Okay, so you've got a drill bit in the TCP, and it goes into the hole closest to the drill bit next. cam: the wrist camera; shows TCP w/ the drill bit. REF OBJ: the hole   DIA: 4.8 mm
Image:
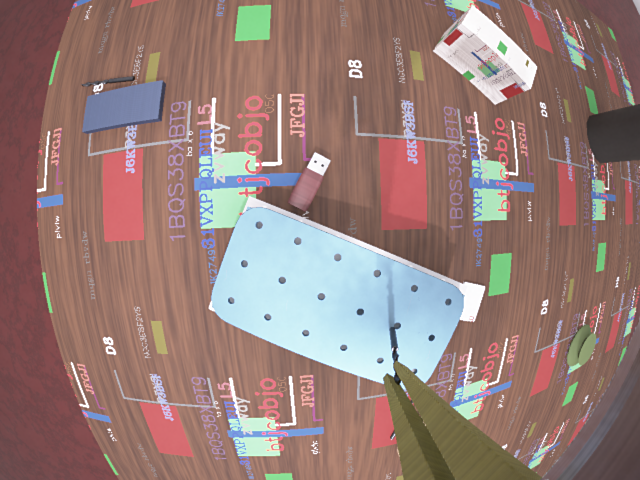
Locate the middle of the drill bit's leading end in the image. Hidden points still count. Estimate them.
(392, 329)
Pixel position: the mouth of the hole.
(397, 325)
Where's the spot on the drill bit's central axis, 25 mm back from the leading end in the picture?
(394, 349)
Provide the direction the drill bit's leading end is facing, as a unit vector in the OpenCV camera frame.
[0.17, -0.15, 0.97]
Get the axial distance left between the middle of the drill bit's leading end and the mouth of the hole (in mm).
0
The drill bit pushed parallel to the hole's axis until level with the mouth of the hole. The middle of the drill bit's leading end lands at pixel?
(392, 329)
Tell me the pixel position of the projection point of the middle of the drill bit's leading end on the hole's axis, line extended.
(397, 326)
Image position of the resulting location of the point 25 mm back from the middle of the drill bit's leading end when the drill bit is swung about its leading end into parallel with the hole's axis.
(401, 344)
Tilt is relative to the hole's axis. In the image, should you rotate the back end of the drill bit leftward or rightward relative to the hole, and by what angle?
Rightward, 7°
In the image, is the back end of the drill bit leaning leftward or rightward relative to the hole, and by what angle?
Leftward, 7°
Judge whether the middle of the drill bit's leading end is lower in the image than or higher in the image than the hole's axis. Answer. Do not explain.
lower
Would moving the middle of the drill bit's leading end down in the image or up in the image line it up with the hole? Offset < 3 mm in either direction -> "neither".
neither
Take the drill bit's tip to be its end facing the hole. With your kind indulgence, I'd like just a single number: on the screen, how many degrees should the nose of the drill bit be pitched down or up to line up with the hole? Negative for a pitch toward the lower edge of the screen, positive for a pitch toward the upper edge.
-7°
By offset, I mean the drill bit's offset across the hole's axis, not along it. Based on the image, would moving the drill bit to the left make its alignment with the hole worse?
Yes
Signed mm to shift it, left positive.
-3 mm
